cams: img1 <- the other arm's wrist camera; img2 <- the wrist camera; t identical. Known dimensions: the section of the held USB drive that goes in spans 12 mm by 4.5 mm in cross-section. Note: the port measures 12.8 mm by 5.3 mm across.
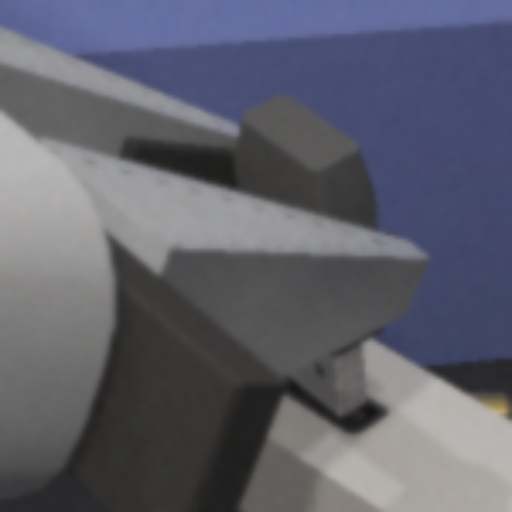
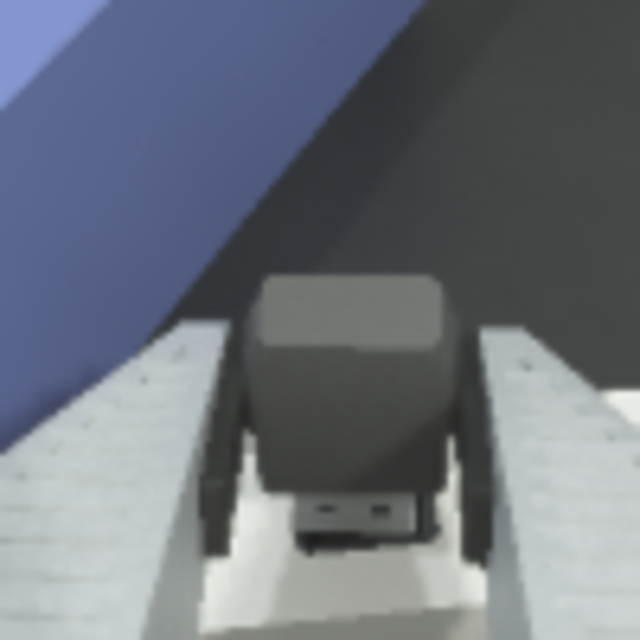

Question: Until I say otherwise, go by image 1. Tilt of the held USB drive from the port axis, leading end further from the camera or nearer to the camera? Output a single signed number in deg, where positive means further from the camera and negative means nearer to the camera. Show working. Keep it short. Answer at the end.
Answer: If it were straight, the held USB drive would be seen about 53° from end-on
It's seen about 48° from end-on
Its rear end leans 53 - 48 = 5° nearer to the camera, so its leading end points further from the camera
Answer: 5

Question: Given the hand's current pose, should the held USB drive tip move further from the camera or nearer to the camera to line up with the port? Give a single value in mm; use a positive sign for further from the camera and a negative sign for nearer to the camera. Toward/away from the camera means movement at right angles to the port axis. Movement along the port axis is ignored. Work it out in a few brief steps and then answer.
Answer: Image 1: leading end at (324, 385), port at (331, 398)
Image 2: leading end at (355, 513), port at (365, 518)
Let g be the gap along the axis, d the offset away from image 1's camera, and s the offset to the right in image 1
s ≈ -0.9 mm
In image 1 it looks 1.6 mm out along the axis: 0.79 g + 0.61 d = 1.6
In image 2 it looks -1.0 mm across the axis (right is positive): -0.74 d + 0.67 s = -1.0
Solving: g = 1.6 mm, d = 0.5 mm
Answer: -0.5

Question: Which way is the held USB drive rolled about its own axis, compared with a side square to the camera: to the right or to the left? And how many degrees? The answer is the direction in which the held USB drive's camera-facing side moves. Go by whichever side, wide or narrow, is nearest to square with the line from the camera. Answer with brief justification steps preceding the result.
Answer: Across its leading end, its midline runs from (310, 394) to (338, 377)
Square to the camera, that would run from (306, 387) to (342, 384)
So it's rolled about 35° to the right
Answer: right, 35 deg

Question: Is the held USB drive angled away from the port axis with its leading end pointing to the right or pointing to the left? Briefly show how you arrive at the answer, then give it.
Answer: Leading end at (324, 385)
30 mm back along its center line: (305, 189)
If it were straight, that would be at (325, 176)
The difference has a component of 20.5 px to the left
At about 8.74 px/mm, that's 20.5 / 8.74 = 2.3 mm
Its rear end leans asin(2.3 / 30) = 4° that way, so its leading end points to the right
Answer: right

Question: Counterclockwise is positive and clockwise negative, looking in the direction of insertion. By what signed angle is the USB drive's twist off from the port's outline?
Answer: -7°

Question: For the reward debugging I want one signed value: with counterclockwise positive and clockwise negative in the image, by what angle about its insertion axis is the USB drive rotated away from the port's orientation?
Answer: -7°

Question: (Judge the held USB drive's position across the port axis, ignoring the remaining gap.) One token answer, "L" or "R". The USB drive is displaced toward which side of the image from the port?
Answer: L

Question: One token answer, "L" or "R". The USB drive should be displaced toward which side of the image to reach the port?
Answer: R
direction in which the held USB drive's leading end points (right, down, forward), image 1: [0.05, 0.63, 0.77]
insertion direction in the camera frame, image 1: [-0.02, 0.70, 0.72]
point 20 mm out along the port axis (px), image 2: (360, 403)
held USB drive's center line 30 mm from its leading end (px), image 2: (351, 361)
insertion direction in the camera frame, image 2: [0.01, 0.56, 0.83]
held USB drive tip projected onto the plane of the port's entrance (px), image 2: (355, 521)
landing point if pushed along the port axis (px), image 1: (324, 396)
